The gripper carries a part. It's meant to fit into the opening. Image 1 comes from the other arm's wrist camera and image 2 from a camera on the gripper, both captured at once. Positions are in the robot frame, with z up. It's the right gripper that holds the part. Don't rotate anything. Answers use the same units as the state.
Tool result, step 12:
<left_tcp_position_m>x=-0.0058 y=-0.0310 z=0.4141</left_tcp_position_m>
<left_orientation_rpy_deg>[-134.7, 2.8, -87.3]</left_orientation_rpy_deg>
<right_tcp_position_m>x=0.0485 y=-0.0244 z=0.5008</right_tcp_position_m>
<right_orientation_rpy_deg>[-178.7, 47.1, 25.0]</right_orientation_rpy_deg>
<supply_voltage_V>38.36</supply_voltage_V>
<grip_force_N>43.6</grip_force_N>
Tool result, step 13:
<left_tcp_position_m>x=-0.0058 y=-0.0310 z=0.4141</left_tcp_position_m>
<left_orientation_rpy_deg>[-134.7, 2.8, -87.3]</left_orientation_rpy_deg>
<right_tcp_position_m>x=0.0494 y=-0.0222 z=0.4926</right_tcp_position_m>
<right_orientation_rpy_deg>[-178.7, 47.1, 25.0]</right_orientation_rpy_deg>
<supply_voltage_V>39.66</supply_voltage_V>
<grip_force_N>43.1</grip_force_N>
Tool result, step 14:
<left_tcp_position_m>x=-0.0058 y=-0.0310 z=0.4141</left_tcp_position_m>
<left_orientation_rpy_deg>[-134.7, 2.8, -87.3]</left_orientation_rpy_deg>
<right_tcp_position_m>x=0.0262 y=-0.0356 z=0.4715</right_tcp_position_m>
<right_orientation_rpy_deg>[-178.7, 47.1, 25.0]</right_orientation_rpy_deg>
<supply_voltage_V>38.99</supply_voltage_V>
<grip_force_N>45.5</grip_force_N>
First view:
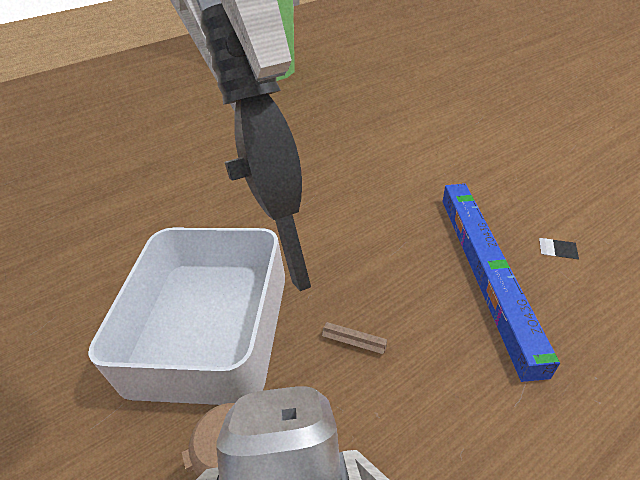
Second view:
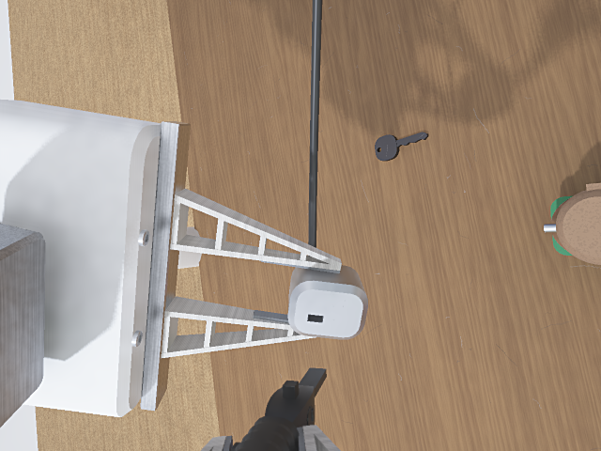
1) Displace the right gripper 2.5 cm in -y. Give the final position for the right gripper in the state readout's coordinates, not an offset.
x=0.0262 y=-0.0606 z=0.4715
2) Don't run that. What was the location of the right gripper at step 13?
x=0.0494 y=-0.0222 z=0.4926
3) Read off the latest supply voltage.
38.99 V
